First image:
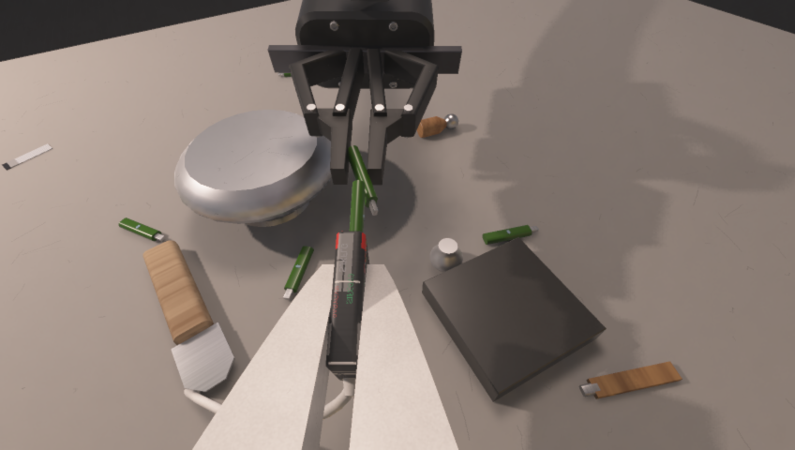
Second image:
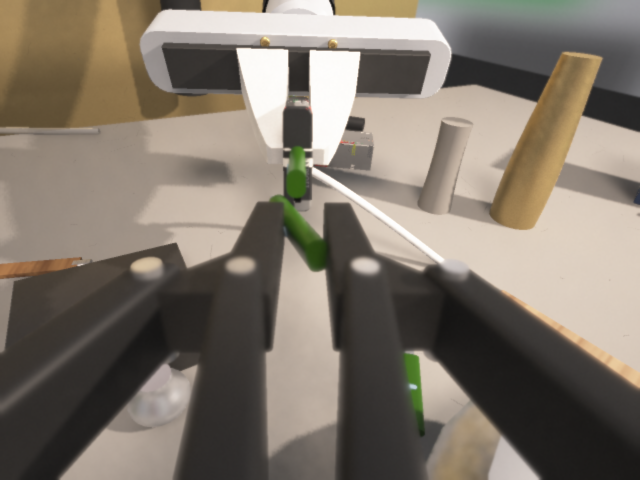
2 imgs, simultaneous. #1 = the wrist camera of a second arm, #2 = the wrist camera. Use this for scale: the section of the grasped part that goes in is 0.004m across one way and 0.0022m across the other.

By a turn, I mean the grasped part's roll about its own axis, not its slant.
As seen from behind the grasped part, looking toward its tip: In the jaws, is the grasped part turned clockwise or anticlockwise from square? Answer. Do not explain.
Anticlockwise

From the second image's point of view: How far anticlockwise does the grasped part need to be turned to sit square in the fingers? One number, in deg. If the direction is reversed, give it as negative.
-13
